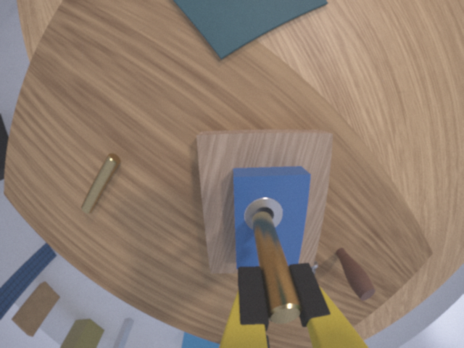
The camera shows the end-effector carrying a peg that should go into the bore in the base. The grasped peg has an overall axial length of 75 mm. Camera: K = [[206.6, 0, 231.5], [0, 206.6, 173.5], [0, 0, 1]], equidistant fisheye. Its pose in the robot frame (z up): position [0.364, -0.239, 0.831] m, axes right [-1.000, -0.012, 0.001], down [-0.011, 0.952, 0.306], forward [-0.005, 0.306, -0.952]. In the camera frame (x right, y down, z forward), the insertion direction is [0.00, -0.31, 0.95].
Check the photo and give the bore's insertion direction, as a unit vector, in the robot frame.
[0.00, 0.00, -1.00]
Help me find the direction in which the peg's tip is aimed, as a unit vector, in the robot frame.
[0.00, 0.01, -1.00]
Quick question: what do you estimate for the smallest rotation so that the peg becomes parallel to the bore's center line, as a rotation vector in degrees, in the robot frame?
[0, 0, 0]
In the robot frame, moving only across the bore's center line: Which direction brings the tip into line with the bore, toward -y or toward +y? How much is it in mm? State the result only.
1 mm -y
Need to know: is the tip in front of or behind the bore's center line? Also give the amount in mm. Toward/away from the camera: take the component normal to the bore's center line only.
1 mm behind
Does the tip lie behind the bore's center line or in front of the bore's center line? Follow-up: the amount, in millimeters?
1 mm behind
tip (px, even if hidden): (261, 219)
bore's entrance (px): (263, 215)
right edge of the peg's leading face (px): (269, 217)
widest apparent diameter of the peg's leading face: 17 px
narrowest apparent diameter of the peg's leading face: 14 px
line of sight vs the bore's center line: 30.7°
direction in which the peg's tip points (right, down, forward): [0.00, -0.30, 0.95]
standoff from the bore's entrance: 3 mm
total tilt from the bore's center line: 0.4°
